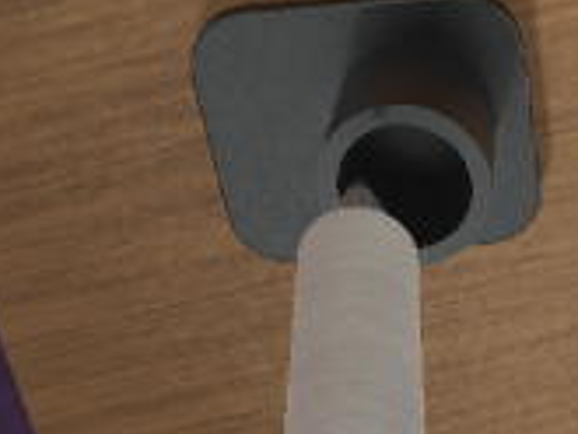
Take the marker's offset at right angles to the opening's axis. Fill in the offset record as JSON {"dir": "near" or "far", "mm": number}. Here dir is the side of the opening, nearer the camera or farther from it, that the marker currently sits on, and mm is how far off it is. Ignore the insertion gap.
{"dir": "near", "mm": 2}
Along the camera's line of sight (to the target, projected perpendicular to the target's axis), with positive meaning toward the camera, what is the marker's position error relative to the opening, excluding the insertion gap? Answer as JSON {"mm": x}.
{"mm": 2}
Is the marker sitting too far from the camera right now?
No
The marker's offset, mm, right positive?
-7 mm
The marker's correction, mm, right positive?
7 mm
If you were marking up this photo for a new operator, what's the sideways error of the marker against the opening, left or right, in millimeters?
Left, 7 mm
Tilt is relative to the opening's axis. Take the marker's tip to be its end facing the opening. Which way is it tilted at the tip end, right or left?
left
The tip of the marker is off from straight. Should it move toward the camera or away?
away
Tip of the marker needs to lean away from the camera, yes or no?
Yes
